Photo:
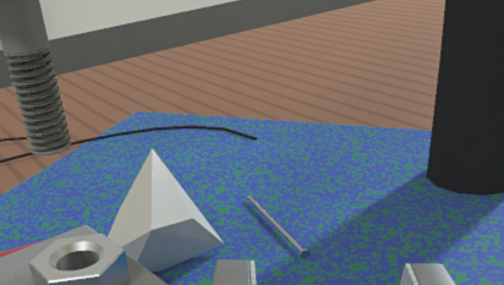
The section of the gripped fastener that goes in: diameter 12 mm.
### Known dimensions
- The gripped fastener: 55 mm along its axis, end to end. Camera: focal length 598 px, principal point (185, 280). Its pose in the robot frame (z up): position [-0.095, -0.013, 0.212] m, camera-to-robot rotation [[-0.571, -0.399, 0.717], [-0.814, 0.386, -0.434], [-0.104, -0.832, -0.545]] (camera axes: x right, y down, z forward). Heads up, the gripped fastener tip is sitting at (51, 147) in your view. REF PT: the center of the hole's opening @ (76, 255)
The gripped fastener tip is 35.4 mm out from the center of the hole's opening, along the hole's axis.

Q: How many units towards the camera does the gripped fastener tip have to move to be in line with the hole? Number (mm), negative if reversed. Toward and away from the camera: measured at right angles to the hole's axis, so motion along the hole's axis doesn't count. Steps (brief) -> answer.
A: Tip at (51, 147), hole at (76, 255)
Gap along the axis ≈ 35.4 mm
Pushed straight in, it lands at (77, 255)
Its miss has a component of 0.3 px closer to the camera
Scale that way ≈ 1.56 px/mm
Offset = 0.3 / 1.56 = 0.2 mm
Final answer: -0.2
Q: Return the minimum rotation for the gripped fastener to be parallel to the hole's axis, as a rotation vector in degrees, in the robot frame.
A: [1, 0, 0]
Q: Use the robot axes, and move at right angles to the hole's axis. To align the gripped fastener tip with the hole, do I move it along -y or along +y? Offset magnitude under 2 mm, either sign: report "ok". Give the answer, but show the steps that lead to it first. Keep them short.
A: Move right ≈ -0.1 mm, along [-0.34, -0.94, 0.00]
Move farther from the camera ≈ 0.2 mm, along [0.94, -0.34, 0.00]
y: -0.1 × -0.94 + 0.2 × -0.34 = 0.0 mm
Final answer: ok
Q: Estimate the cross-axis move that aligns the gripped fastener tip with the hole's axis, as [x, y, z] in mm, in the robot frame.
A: [0.2, 0.1, 0.0]
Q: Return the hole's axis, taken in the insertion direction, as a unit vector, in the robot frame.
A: [0.00, 0.00, -1.00]
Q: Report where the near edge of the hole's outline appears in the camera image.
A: (79, 266)
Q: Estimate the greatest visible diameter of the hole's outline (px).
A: 44 px
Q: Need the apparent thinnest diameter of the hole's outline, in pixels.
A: 21 px
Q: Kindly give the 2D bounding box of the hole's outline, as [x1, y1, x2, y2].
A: [55, 244, 98, 267]
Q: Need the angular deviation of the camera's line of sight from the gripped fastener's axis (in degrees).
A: 71°
